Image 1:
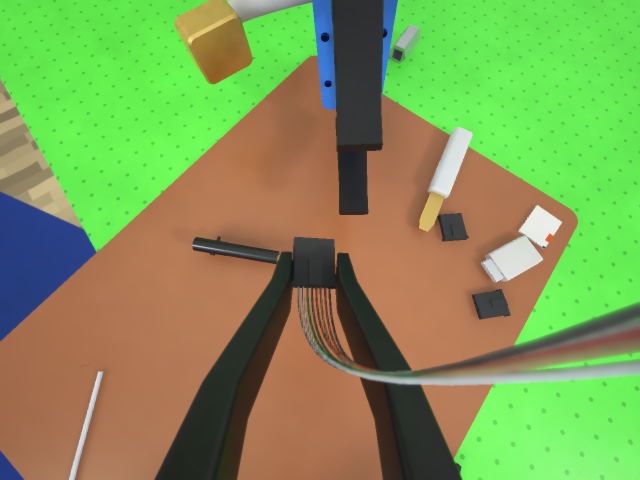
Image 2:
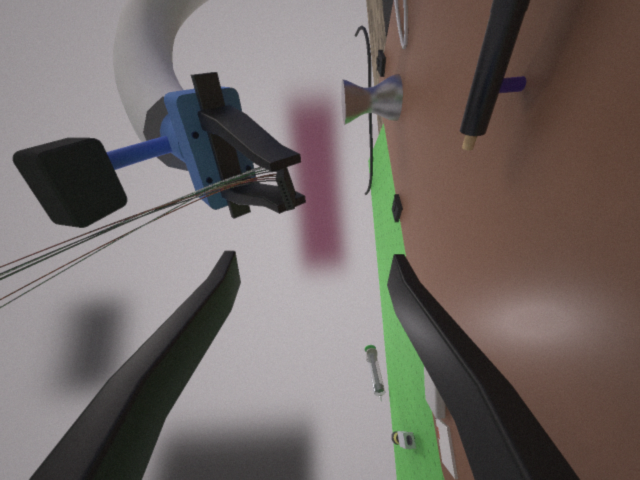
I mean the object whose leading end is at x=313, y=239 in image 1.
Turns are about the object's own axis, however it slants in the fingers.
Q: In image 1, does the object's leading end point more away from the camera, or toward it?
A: Away
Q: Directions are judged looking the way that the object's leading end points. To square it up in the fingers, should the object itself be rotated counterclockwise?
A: Yes
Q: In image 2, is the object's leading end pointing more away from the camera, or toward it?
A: Toward
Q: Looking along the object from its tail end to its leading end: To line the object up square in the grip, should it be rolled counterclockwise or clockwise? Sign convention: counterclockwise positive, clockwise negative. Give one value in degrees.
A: 10
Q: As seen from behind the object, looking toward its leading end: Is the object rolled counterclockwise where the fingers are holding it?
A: No
